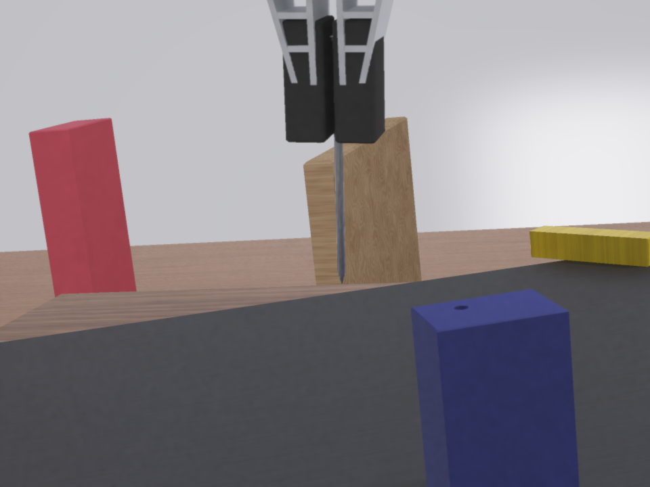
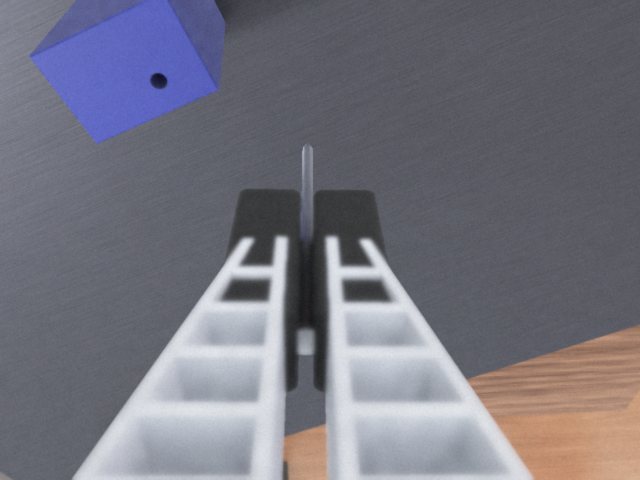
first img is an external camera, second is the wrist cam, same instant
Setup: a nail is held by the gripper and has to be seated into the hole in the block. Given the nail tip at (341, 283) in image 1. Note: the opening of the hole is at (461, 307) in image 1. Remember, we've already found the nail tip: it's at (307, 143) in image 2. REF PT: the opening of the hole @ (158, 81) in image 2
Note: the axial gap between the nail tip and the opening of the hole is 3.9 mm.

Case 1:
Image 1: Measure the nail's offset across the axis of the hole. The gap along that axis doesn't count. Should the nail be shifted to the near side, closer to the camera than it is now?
Yes
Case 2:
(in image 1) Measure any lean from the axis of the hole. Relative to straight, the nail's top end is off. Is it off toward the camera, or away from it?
toward
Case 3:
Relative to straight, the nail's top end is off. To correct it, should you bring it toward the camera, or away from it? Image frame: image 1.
away
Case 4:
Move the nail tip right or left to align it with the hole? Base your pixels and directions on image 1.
right
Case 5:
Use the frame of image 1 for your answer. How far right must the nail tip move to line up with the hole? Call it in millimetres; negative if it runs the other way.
30
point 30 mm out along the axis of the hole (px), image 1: (451, 189)
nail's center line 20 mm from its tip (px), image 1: (340, 211)
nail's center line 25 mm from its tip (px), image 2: (307, 195)
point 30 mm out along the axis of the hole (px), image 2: (138, 147)
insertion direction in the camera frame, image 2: [-0.11, -0.62, 0.78]
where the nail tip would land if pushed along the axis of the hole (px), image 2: (306, 135)
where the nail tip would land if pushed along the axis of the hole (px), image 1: (343, 297)
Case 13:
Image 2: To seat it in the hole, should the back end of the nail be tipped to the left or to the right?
right
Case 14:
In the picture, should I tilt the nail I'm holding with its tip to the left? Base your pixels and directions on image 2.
Yes
